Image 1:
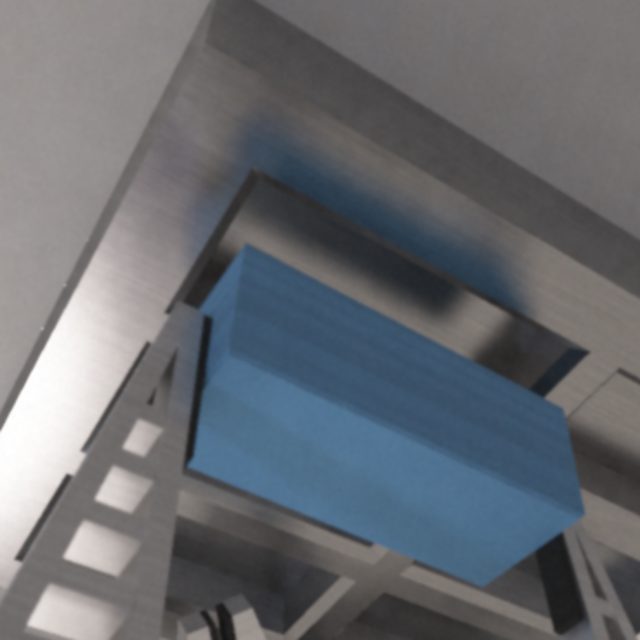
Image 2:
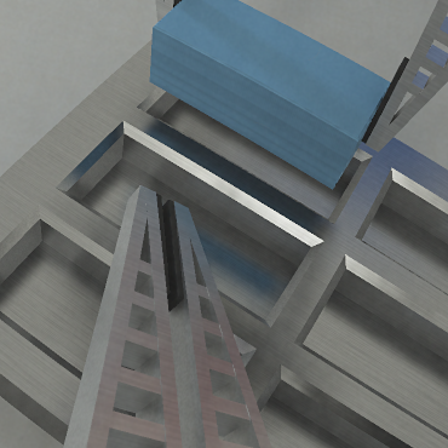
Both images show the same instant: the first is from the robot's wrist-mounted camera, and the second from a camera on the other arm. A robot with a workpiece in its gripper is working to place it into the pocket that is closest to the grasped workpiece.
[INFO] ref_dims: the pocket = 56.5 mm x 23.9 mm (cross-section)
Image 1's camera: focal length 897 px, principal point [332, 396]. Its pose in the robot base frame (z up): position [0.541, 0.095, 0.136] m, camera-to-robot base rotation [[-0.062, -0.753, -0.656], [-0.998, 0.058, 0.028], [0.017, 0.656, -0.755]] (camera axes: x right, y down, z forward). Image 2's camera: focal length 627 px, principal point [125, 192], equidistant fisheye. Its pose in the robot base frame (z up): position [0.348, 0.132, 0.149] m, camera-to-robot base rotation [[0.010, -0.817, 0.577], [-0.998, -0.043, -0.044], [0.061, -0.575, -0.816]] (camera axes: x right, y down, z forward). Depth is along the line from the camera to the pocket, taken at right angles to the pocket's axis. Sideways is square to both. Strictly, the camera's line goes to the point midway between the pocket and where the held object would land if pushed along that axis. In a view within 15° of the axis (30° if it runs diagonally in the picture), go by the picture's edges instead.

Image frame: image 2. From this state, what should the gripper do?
Tilt the workpiece's rear end 5 deg further from the camera, pivoting on its leading end. Shift the workpiece 2 mm to the right and 1 mm further from the camera. Then push it straight in.
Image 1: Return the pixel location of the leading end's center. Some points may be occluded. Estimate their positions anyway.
[373, 375]
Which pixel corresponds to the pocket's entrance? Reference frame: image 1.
[382, 332]
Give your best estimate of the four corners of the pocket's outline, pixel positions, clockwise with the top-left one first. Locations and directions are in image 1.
[258, 185], [572, 355], [479, 447], [181, 309]
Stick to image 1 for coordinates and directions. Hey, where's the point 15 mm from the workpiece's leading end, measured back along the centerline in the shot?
[373, 452]
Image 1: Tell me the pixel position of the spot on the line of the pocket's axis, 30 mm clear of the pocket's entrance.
[396, 473]
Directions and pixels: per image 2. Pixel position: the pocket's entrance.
[257, 131]
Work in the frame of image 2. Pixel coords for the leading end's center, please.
[259, 107]
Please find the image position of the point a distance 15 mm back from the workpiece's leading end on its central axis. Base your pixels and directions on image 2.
[270, 68]
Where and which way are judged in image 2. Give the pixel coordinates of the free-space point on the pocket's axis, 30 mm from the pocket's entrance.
[285, 48]
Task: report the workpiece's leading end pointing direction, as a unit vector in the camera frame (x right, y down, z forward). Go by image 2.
[-0.01, 0.51, 0.86]
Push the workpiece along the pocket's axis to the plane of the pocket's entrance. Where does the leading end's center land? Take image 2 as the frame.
[251, 132]
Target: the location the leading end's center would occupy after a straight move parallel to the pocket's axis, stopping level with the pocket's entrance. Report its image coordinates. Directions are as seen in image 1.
[370, 335]
